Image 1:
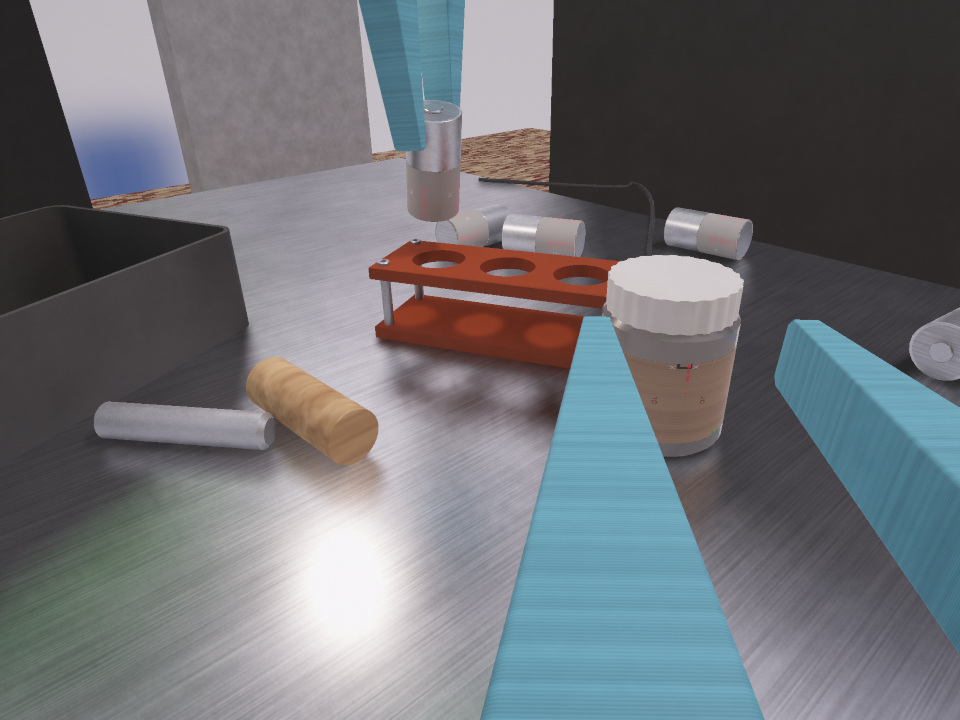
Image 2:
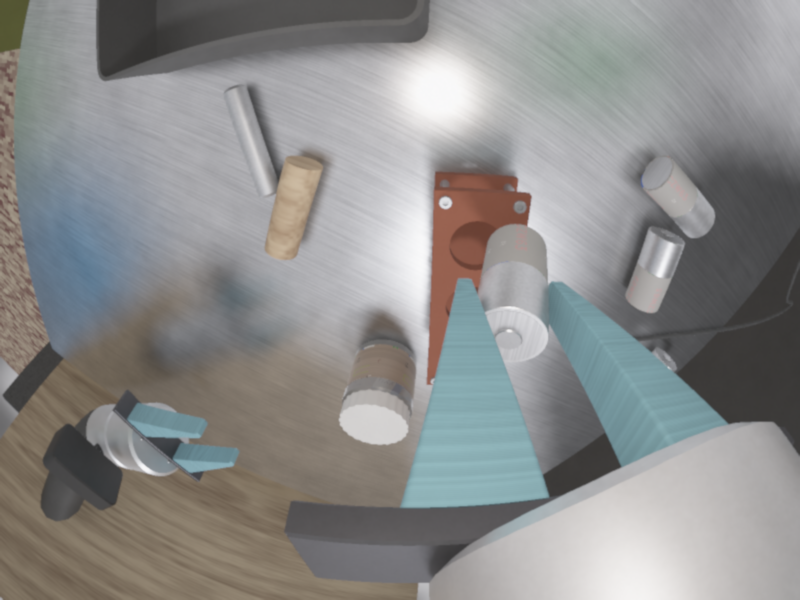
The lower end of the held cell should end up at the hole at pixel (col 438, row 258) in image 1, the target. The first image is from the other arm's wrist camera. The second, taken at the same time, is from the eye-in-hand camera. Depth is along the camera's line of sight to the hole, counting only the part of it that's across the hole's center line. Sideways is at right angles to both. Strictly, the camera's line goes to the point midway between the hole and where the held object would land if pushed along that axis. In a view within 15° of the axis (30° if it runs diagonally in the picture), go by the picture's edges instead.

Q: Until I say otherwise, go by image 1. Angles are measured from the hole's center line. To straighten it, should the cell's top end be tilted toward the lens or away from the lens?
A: Away from the lens, 14 degrees.
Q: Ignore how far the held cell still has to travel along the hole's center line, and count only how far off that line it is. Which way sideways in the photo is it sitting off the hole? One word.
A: left
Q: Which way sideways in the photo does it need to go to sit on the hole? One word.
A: right
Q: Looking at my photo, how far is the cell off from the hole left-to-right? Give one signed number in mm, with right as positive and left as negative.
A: -1.4 mm
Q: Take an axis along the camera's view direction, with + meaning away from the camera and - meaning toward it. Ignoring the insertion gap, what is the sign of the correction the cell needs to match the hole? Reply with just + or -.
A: -
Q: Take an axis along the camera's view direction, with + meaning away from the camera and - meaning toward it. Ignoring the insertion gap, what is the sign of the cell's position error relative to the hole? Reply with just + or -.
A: +
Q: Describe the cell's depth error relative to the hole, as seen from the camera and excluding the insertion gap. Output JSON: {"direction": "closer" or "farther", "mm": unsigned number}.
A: {"direction": "farther", "mm": 17.4}
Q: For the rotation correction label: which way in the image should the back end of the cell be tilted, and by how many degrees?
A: Left, 3°
